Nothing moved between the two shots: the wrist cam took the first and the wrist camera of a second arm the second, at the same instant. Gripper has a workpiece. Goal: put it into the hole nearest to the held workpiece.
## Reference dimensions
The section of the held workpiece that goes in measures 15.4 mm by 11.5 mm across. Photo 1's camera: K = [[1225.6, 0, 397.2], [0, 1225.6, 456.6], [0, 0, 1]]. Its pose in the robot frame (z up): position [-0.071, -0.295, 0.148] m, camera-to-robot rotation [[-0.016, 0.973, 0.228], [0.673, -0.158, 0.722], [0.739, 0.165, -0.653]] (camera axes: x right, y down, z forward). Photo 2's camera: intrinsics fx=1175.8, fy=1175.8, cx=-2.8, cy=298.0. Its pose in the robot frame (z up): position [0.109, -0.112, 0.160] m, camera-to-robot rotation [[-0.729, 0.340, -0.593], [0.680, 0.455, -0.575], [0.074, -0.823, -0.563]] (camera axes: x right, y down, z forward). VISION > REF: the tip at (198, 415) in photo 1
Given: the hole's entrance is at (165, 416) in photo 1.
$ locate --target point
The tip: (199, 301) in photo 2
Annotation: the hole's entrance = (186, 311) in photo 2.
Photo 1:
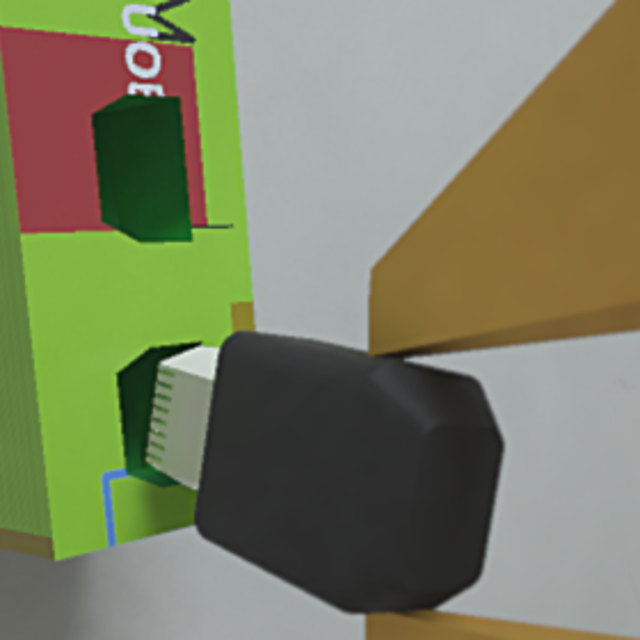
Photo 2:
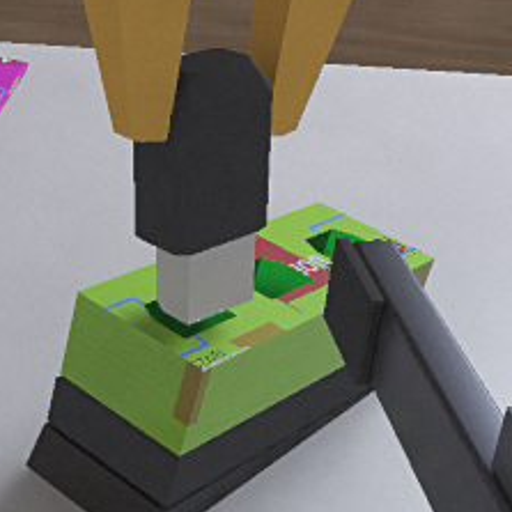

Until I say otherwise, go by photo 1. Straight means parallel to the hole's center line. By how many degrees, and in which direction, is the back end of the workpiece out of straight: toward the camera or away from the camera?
10°, toward the camera
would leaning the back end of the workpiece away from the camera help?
yes
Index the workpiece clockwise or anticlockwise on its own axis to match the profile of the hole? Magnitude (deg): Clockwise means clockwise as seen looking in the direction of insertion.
Anticlockwise, 11 degrees
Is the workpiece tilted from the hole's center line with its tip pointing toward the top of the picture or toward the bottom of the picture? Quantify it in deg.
Up, 8 degrees
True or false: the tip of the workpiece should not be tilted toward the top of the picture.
True
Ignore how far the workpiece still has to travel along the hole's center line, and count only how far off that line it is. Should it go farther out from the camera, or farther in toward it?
Farther in toward the camera, 2 mm.
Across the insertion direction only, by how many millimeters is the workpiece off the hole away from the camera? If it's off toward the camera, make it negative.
+2 mm
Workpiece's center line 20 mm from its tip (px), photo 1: (294, 450)
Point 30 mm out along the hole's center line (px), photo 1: (356, 429)
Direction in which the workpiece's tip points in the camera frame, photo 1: [-0.60, -0.20, 0.78]
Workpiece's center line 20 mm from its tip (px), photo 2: (201, 199)
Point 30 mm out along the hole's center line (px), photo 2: (226, 164)
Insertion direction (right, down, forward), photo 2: [-0.15, 0.85, 0.50]
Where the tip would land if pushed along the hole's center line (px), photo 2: (195, 317)
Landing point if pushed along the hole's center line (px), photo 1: (180, 414)
